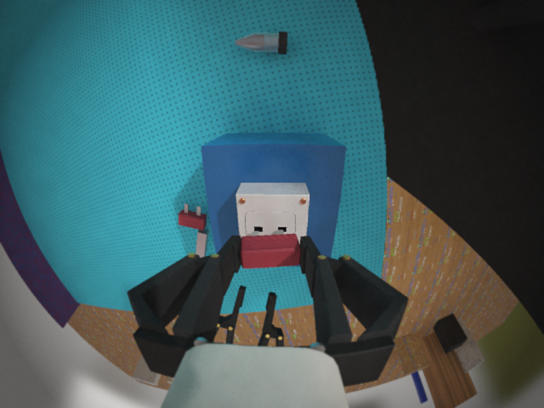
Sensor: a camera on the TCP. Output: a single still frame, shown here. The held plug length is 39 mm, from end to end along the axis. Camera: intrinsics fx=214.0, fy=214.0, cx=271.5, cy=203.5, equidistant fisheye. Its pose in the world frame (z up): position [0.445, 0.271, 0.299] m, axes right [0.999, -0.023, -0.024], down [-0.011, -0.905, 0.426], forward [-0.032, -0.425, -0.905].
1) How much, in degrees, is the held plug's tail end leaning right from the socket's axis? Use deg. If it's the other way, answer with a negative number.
7
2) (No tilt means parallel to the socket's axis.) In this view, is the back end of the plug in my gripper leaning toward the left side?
No
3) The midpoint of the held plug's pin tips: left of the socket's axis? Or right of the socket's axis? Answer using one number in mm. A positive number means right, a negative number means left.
-2
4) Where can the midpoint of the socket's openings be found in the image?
(270,229)
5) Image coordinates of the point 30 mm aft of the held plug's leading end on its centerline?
(270,252)
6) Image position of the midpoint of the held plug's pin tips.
(267,232)
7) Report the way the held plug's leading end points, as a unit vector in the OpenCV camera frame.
[-0.10, -0.42, 0.90]
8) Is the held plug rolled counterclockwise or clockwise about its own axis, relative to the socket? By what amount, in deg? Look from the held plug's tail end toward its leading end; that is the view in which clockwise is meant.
0°
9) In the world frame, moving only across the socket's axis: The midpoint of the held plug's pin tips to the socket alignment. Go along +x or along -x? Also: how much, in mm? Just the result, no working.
+x, 2 mm
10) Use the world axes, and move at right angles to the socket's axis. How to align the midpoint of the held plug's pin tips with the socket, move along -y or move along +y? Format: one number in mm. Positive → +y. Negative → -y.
1
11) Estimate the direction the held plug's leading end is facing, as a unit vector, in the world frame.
[-0.12, 0.00, -0.99]
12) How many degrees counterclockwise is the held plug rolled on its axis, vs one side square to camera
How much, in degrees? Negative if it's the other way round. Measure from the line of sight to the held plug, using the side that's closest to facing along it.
-6
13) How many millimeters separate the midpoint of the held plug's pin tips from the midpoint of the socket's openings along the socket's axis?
3 mm
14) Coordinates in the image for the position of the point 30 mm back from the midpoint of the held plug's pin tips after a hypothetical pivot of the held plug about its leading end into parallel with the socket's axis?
(265,252)
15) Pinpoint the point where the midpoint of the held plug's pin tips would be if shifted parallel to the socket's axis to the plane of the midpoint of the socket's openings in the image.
(267,230)
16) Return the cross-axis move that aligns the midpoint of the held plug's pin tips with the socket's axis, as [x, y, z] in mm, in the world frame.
[2.5, 1.1, 0.0]
